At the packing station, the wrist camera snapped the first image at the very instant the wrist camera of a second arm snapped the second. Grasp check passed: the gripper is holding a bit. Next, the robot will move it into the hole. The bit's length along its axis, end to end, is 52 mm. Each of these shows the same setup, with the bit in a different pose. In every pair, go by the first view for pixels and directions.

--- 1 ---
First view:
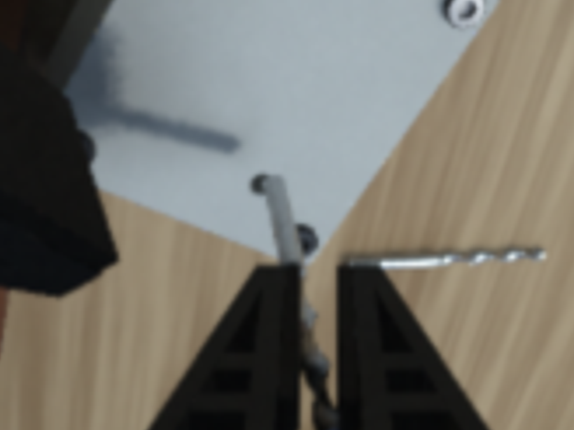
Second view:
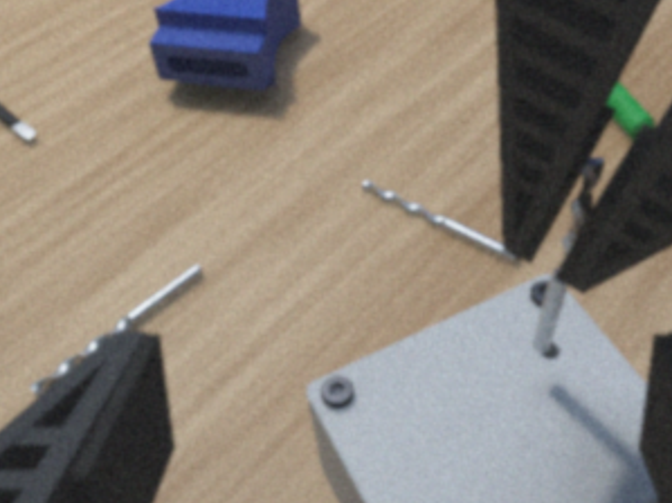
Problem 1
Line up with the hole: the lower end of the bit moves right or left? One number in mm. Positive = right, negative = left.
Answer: -2
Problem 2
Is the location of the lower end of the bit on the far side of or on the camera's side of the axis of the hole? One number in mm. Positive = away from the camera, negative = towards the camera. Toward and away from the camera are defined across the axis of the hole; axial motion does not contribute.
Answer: -6
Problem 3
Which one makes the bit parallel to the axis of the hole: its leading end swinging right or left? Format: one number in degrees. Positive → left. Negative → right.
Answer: 3
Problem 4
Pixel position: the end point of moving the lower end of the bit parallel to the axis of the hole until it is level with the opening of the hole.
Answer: (264, 154)
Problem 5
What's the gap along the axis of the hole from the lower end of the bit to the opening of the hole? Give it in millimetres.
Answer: 9 mm

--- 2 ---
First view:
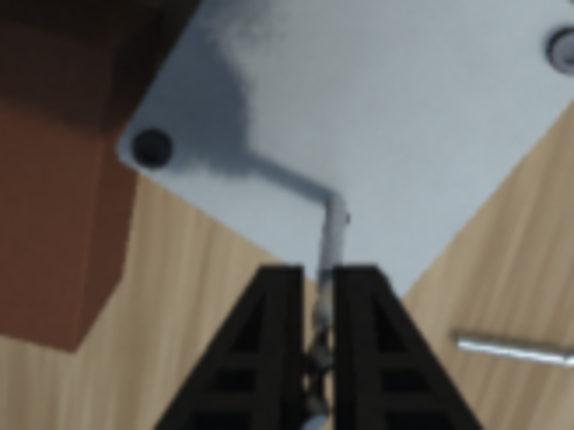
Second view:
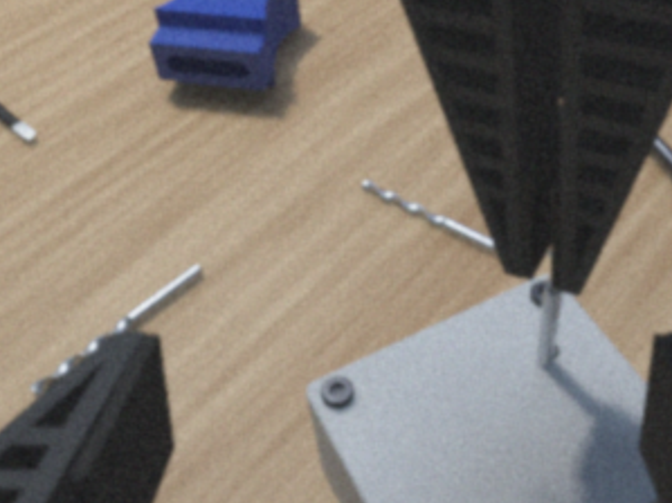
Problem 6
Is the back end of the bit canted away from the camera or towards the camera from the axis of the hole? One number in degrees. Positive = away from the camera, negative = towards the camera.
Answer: 0
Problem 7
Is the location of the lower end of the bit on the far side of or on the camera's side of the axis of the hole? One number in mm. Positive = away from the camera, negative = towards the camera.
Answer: -3
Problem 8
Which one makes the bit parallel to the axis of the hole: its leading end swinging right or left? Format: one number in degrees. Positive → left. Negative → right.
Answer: -2
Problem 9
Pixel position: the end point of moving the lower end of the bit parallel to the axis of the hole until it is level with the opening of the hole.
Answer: (336, 202)
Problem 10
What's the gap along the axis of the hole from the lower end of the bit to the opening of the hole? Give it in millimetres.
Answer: 1 mm
